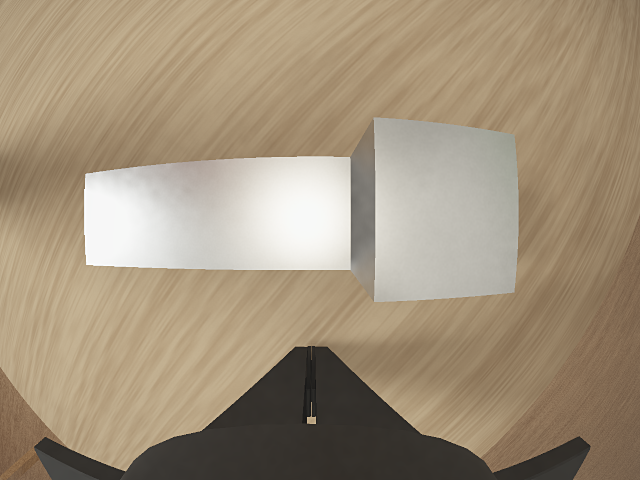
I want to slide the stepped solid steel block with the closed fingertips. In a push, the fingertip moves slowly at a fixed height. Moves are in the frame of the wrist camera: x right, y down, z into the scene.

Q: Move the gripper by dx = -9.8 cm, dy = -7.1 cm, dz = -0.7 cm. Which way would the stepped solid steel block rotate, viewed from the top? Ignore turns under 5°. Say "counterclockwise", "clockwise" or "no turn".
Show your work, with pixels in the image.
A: The push goes from (311, 357) to (111, 202).
In the image, it goes mostly left.
The center of mass is at (313, 212).
The push's line passes below the center of mass.
Pushing left, below the center of mass, turns it clockwise.
Answer: clockwise

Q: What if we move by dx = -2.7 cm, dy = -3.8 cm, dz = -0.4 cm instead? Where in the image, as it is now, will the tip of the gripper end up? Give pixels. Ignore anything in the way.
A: (246, 274)

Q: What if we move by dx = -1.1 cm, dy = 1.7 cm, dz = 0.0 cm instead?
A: (287, 389)
